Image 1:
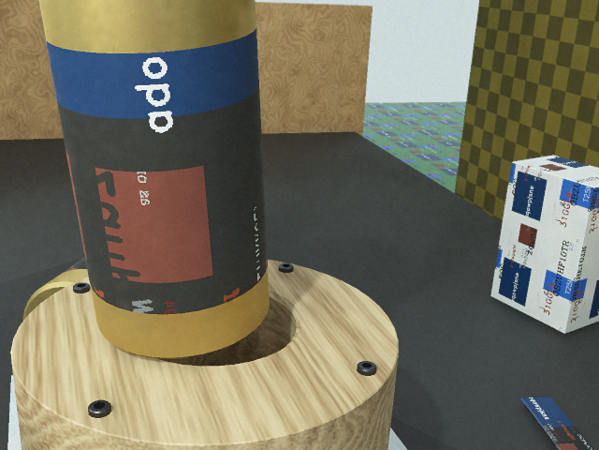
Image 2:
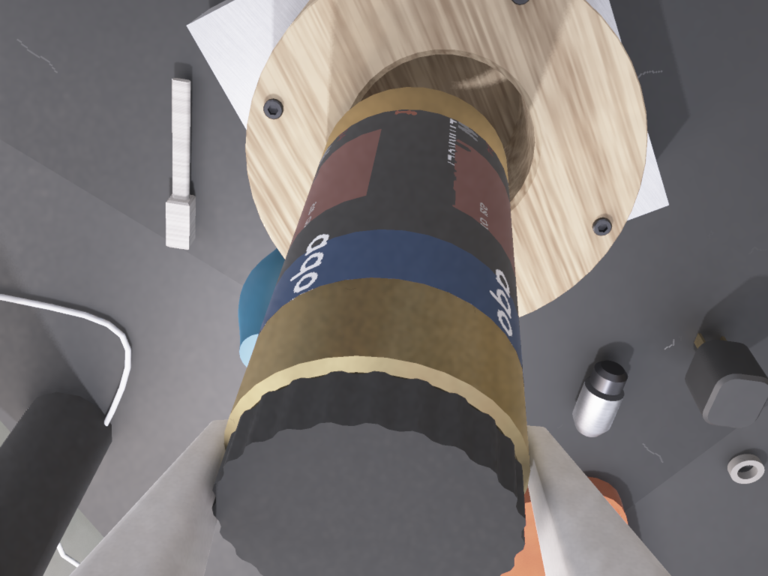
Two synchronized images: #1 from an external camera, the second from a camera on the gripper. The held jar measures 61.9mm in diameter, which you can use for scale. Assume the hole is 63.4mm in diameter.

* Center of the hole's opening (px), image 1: [212, 318]
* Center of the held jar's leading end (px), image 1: [184, 310]
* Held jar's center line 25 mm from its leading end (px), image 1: [178, 249]
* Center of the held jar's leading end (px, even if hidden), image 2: [414, 172]
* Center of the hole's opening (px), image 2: [441, 151]
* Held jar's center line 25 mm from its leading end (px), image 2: [409, 212]
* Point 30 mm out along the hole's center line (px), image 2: [443, 186]
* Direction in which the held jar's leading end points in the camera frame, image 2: [0.10, -0.61, 0.79]
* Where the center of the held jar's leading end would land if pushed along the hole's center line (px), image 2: [414, 166]
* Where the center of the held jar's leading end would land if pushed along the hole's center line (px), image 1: [184, 323]
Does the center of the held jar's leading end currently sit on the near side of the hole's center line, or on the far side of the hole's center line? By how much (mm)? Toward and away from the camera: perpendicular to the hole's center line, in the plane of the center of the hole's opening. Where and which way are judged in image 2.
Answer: Far side, 5 mm
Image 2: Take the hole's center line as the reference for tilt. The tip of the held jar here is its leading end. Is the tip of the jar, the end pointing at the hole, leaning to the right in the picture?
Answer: Yes
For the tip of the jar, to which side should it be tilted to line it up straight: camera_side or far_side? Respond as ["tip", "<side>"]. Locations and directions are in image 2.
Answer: ["tip", "far_side"]
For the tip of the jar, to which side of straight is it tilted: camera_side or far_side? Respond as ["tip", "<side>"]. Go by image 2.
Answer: ["tip", "camera_side"]
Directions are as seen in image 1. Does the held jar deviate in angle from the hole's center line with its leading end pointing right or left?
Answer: Right
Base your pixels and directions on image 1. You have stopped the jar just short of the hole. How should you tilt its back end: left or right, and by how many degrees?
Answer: Right, 5°
